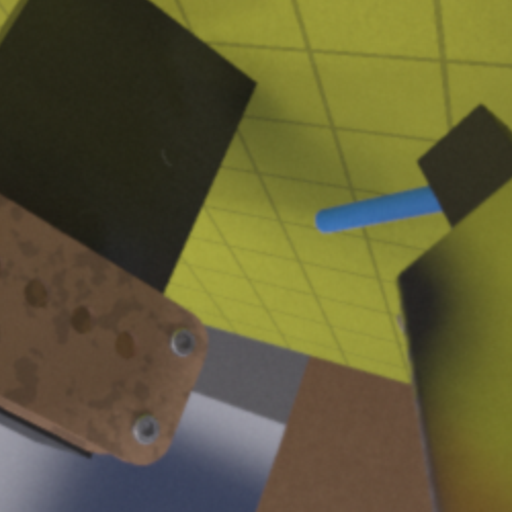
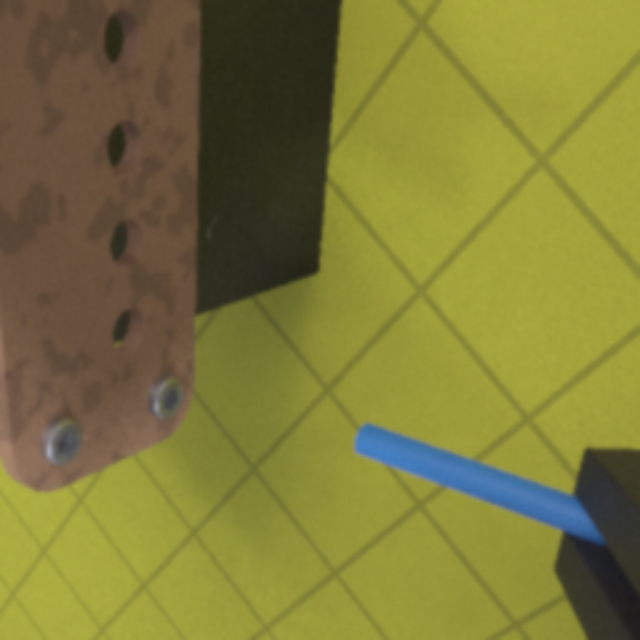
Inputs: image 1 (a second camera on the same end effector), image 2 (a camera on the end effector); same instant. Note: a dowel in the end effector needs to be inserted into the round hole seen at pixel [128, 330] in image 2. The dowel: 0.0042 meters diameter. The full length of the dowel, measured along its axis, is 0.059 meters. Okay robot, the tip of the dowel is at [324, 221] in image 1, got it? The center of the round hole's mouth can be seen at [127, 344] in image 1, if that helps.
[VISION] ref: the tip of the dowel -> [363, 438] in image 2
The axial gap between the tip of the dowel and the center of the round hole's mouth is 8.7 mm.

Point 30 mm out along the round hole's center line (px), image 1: [231, 343]
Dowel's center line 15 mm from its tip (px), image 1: [386, 208]
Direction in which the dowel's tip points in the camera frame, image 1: [-0.49, 0.18, 0.85]
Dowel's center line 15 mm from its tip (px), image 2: [465, 475]
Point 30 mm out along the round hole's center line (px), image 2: [386, 415]
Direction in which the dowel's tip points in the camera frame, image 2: [-0.77, -0.36, 0.52]
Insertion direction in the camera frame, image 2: [-0.77, -0.35, 0.53]
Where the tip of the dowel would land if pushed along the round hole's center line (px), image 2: [309, 419]
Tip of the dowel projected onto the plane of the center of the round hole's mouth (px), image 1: [293, 227]
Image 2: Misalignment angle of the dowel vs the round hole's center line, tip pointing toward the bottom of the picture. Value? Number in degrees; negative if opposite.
-1
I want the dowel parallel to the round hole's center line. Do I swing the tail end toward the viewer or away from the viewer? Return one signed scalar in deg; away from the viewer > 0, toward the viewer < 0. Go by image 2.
0
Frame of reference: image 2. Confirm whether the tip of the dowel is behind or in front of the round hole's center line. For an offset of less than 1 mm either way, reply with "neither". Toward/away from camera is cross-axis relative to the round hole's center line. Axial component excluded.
Behind
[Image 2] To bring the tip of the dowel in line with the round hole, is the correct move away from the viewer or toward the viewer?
Toward
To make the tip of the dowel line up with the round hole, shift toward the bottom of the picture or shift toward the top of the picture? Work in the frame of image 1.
Down
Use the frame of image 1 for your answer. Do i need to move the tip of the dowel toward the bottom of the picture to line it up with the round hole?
Yes
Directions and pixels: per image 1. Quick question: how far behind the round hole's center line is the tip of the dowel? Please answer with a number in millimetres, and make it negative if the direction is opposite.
37.4
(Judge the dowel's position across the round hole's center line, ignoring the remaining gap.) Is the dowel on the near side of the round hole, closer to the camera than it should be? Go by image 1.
No
